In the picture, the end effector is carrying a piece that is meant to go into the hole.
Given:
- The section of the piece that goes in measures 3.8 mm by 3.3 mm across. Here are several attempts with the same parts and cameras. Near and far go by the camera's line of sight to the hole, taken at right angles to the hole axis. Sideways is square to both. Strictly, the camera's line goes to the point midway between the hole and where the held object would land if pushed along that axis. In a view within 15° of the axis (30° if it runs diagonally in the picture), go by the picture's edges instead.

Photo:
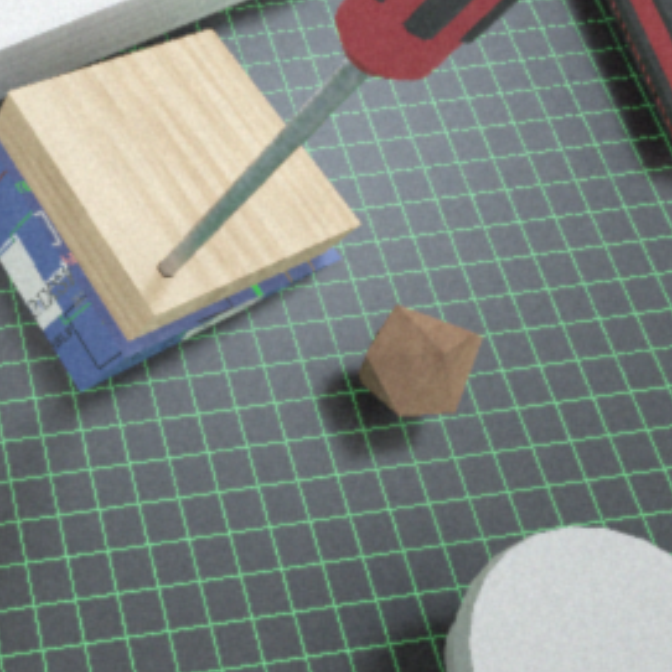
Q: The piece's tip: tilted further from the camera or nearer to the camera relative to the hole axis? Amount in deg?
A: 0°
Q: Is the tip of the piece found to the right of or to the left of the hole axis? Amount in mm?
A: 0 mm
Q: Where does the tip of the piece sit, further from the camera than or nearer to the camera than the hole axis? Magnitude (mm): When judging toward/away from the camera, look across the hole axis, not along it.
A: 0 mm
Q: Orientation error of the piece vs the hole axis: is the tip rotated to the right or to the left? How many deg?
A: 0°
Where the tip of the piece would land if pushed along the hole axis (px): (166, 269)

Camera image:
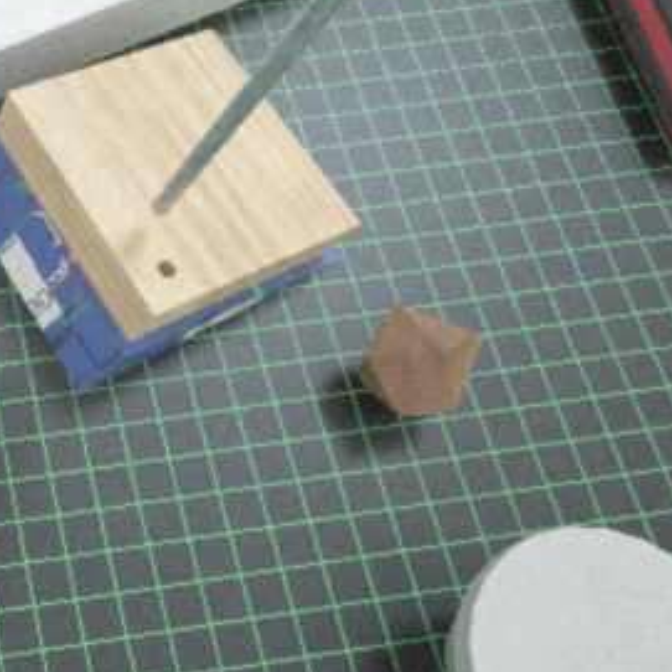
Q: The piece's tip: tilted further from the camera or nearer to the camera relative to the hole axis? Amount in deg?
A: 1° further
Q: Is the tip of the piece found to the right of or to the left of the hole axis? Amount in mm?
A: 9 mm left
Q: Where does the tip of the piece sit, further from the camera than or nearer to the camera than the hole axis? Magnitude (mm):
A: 6 mm further
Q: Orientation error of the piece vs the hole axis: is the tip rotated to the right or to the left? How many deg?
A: 0°
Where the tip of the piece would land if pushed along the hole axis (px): (146, 223)

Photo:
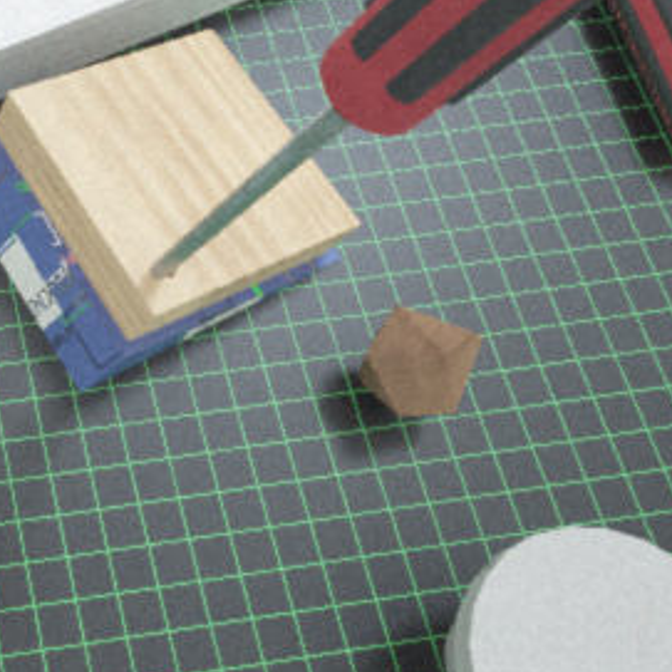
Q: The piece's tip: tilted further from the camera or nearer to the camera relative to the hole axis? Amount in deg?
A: 6° further
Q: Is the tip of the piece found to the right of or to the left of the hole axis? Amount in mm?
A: 1 mm left
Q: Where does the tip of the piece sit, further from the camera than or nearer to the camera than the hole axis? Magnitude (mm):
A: 3 mm nearer
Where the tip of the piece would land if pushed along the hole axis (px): (155, 274)

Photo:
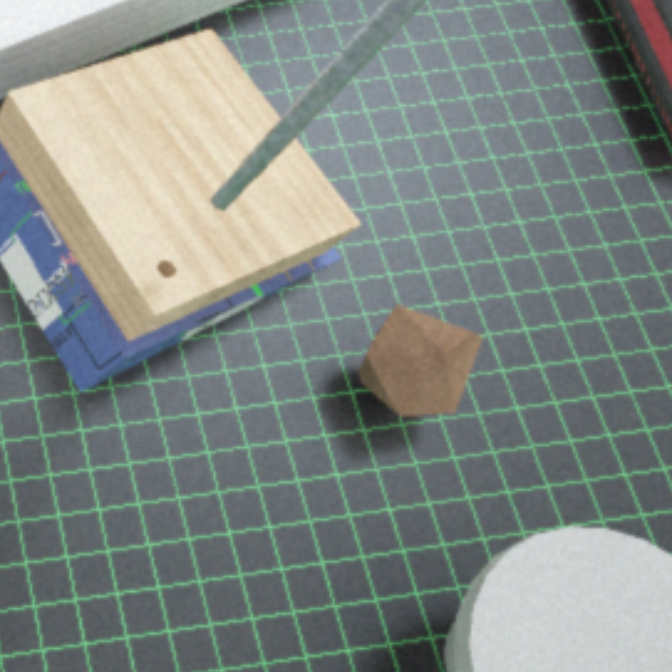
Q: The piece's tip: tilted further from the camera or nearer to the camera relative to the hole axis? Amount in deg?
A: 0°
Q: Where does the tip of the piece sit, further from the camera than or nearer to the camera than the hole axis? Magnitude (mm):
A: 4 mm further
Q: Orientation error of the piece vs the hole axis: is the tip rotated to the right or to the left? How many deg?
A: 0°
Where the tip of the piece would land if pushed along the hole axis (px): (172, 252)

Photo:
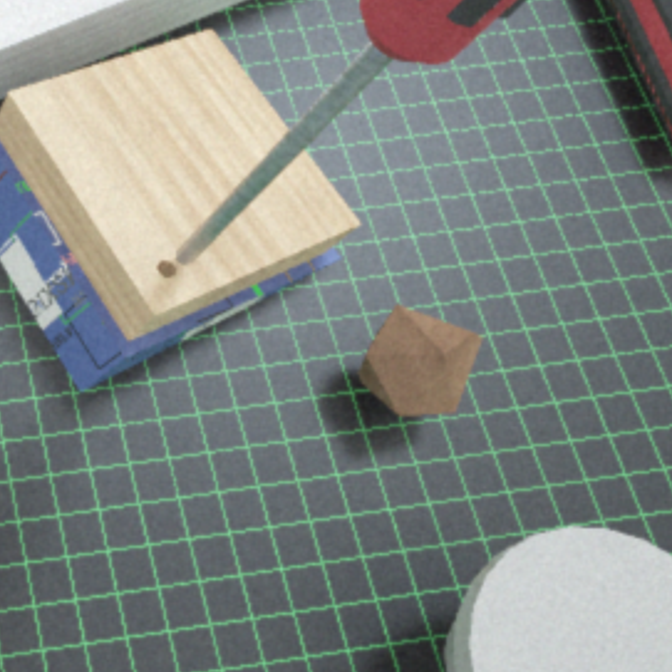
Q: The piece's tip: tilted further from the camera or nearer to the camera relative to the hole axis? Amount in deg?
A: 0°
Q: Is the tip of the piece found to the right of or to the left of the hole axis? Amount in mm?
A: 1 mm right
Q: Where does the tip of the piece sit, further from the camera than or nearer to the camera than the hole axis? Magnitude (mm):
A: 3 mm further
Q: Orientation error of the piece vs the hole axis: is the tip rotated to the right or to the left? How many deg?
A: 0°
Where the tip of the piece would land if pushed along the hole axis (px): (178, 262)

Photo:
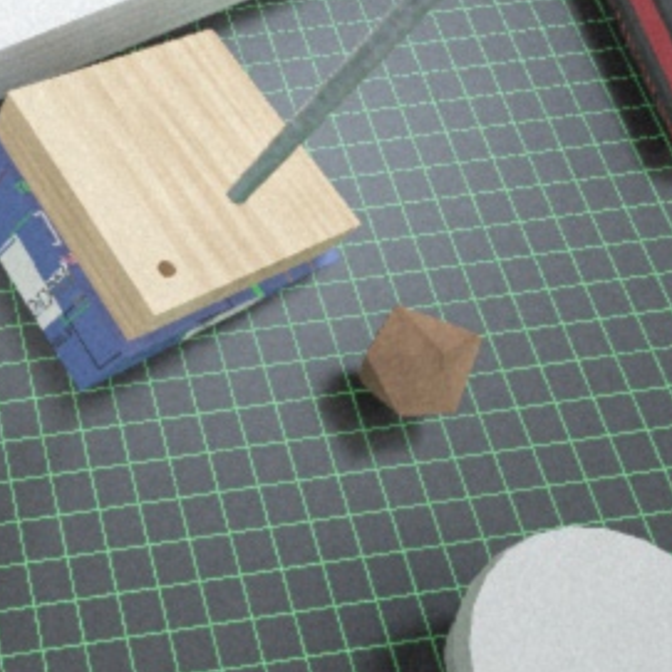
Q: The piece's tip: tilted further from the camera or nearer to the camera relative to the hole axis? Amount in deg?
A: 1° nearer
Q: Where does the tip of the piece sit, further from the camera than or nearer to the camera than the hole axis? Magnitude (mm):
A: 0 mm
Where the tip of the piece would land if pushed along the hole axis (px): (166, 269)

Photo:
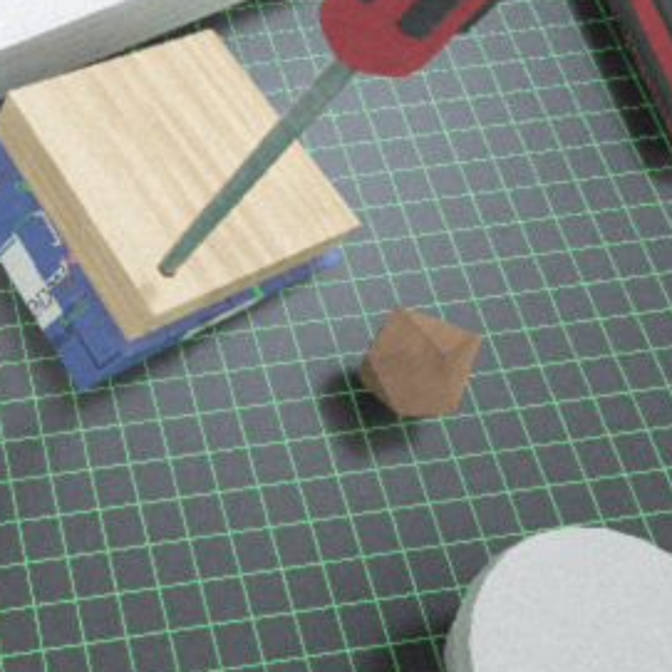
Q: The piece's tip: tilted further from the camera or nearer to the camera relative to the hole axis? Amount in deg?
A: 4° further
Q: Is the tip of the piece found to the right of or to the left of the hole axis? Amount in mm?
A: 0 mm
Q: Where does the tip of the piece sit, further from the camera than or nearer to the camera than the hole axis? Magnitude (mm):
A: 4 mm nearer
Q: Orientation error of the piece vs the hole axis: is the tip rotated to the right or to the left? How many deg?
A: 1° right
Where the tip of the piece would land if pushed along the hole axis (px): (155, 278)
